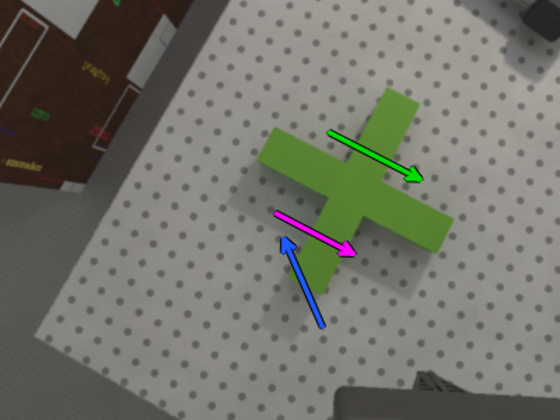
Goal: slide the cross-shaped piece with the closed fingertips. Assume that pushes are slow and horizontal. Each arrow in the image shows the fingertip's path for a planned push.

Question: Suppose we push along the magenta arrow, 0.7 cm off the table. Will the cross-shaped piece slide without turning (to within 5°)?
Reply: No
